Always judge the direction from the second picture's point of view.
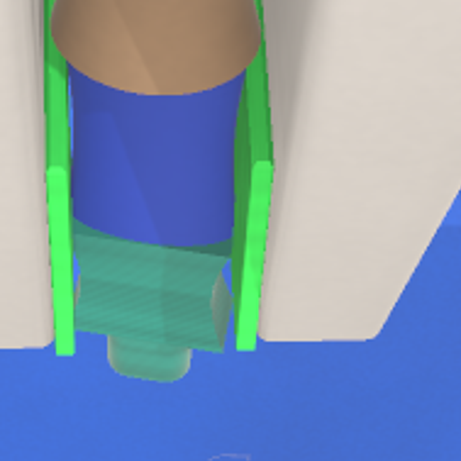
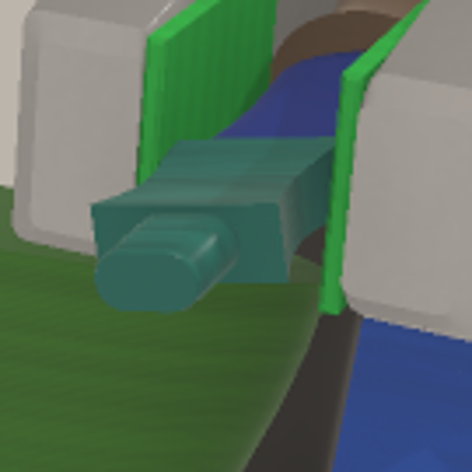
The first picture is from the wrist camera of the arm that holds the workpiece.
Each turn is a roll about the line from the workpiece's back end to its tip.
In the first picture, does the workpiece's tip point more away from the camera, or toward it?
away
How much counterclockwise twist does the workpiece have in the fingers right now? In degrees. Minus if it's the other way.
12.2
